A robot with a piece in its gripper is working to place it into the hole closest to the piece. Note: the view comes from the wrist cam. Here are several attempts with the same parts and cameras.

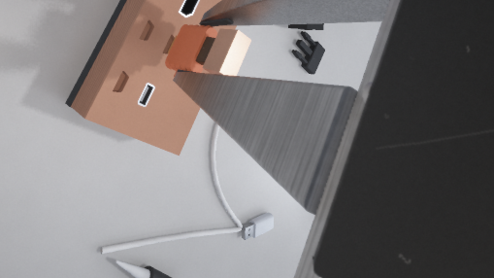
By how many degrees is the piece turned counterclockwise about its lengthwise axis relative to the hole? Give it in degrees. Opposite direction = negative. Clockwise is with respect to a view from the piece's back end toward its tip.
0
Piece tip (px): [174, 46]

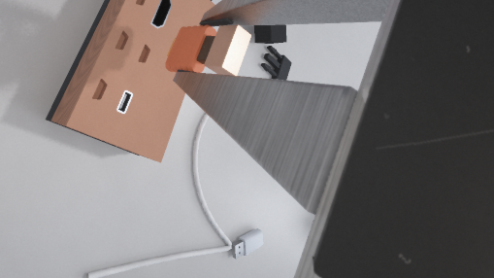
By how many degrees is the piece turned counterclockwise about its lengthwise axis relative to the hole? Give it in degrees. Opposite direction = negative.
+1
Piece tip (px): [173, 48]

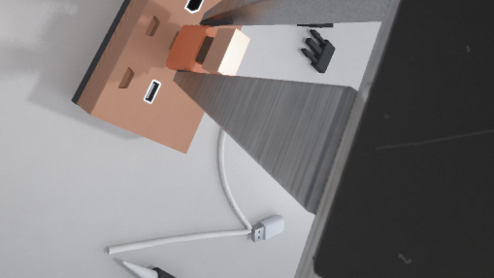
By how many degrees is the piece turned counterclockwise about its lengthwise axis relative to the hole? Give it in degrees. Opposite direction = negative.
+1
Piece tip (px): [175, 46]

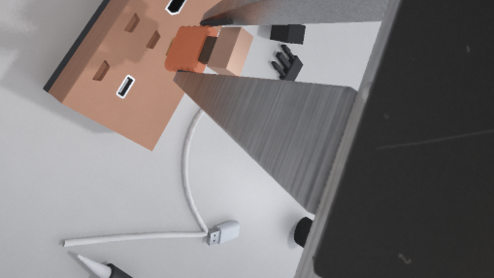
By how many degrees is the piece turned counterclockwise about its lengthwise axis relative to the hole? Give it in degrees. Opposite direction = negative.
+6
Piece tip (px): [172, 48]

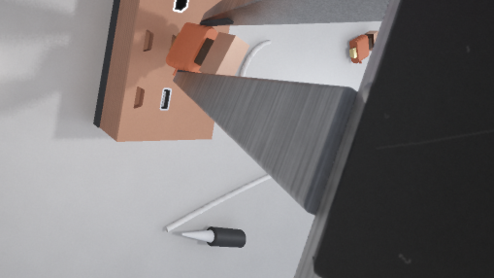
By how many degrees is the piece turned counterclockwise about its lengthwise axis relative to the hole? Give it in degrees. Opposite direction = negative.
-19
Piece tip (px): [176, 43]

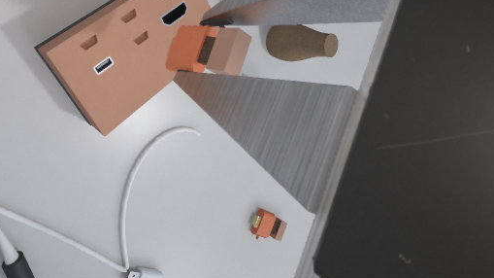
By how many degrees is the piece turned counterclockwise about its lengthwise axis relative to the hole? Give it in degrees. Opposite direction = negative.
+32
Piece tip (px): [172, 47]

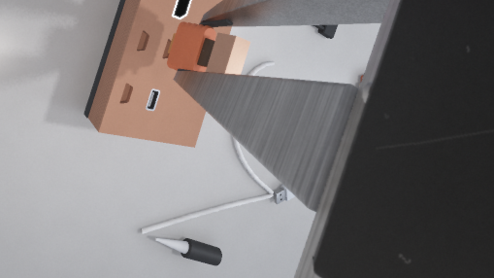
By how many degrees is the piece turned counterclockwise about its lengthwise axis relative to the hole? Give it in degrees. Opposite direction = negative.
0
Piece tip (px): [173, 44]

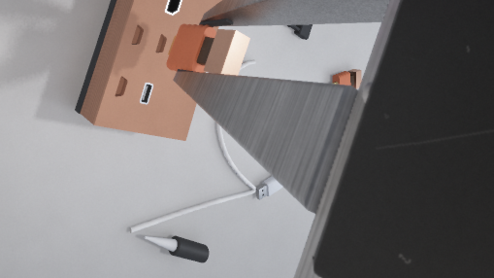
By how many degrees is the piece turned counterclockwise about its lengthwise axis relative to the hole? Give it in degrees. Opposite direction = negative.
-4
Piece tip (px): [174, 46]
